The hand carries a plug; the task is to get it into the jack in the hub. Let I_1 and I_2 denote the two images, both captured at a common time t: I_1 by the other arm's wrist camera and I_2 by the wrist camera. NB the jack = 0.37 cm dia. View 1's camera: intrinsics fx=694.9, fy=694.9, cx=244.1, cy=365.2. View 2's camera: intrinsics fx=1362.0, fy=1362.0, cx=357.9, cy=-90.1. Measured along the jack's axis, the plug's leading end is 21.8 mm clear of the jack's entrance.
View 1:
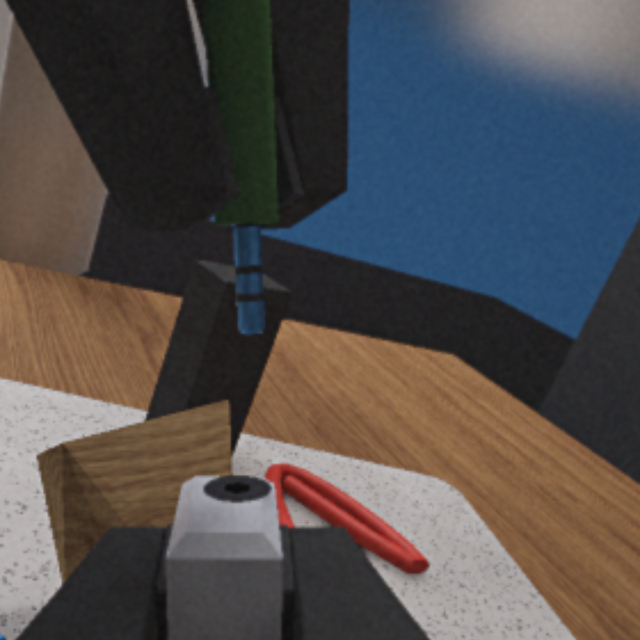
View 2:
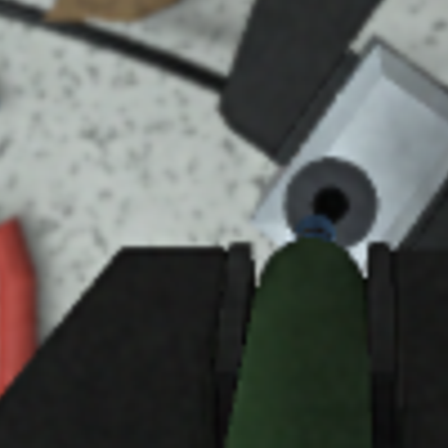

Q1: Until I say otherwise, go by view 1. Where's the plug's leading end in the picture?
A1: (252,333)

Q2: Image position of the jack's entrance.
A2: (237,488)

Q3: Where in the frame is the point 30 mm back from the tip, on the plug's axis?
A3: (240,91)

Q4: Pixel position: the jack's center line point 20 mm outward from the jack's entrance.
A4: (236,345)

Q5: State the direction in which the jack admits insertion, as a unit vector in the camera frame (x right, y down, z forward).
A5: [0.00, 0.98, 0.22]

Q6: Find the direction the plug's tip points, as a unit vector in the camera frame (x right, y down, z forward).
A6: [0.05, 0.99, 0.15]

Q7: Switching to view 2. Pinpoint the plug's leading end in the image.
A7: (315,233)

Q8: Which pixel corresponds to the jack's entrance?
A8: (330,204)

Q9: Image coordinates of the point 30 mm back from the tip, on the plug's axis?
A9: (304,380)

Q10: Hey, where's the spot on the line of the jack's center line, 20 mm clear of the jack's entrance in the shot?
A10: (328,250)

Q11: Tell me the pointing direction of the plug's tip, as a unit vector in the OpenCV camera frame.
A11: [-0.01, -0.07, 1.00]

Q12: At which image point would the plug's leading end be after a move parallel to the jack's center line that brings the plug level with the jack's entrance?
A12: (319,186)

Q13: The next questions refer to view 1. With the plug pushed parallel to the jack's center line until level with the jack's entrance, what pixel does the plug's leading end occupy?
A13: (251,490)

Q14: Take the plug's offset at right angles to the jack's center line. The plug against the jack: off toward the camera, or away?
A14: toward the camera

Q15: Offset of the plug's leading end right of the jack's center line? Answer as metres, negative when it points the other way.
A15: 0.0020

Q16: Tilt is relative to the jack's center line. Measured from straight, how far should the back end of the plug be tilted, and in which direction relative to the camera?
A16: 4°, toward the camera

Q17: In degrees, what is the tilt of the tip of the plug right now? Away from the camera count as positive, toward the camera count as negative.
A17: -4°

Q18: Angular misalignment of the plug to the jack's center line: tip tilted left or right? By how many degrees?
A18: right, 3°

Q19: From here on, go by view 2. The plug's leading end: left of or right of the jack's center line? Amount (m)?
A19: left, 0.0011 m
